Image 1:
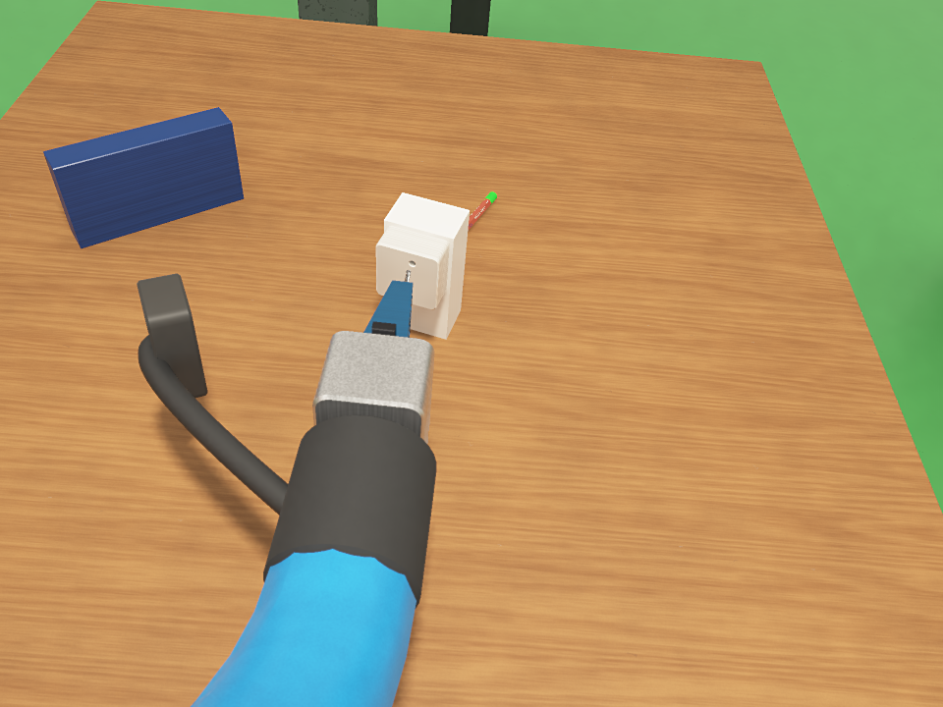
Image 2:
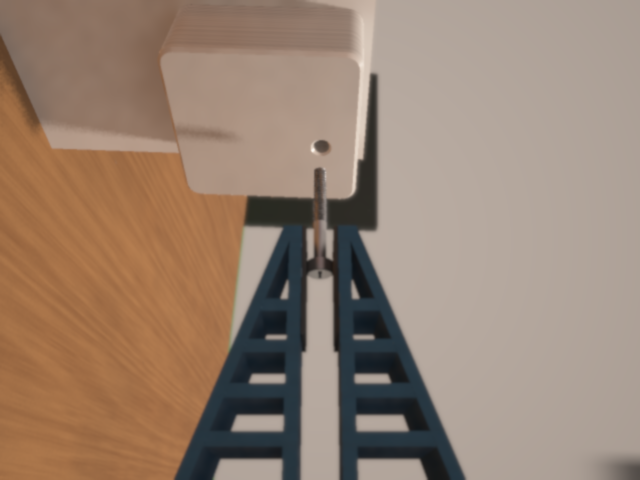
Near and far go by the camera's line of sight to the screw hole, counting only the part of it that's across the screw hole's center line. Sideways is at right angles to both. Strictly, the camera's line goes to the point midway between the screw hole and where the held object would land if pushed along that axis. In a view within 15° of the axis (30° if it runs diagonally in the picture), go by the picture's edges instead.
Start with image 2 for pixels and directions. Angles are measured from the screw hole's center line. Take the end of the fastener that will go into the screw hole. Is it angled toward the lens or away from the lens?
Toward the lens

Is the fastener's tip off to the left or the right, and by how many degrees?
The left, 3°

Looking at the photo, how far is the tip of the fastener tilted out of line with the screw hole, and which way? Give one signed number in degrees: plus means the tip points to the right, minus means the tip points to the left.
-3°

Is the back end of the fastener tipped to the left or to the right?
right
